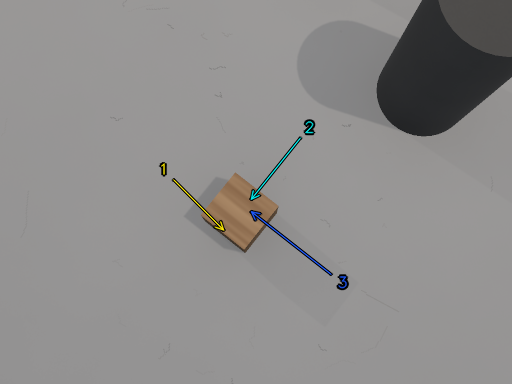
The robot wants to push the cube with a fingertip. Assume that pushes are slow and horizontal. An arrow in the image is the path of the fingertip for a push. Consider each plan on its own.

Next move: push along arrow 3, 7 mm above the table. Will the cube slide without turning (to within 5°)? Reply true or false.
false

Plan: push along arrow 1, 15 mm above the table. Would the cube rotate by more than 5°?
Yes
